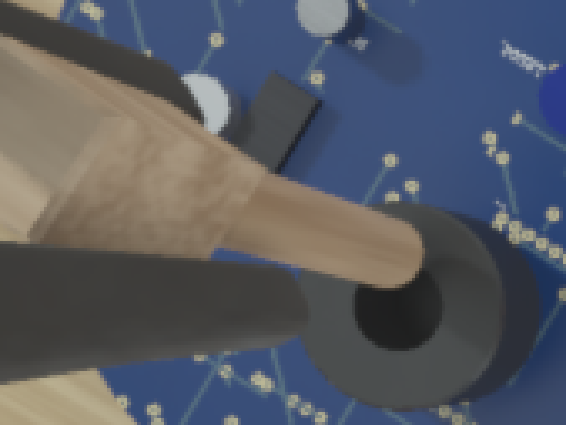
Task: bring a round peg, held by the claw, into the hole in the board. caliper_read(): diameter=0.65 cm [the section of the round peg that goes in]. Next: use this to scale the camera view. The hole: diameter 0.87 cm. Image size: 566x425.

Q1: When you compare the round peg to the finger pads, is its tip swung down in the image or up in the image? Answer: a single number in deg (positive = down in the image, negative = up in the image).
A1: +7

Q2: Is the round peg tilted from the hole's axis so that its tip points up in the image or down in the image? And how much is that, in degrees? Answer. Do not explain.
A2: 5° down

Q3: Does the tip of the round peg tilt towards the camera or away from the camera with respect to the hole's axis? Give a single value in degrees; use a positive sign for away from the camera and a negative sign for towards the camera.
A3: -5

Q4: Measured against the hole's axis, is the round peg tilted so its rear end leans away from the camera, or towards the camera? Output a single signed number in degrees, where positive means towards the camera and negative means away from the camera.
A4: -5
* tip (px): [389, 253]
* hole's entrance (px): [398, 306]
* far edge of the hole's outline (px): [352, 302]
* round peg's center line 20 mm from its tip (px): [249, 210]
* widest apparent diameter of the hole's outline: 91 px
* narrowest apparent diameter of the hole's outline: 89 px
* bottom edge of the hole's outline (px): [394, 351]
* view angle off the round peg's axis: 30°
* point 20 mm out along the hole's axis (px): [281, 301]
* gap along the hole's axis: 3 mm
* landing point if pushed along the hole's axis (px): [403, 255]
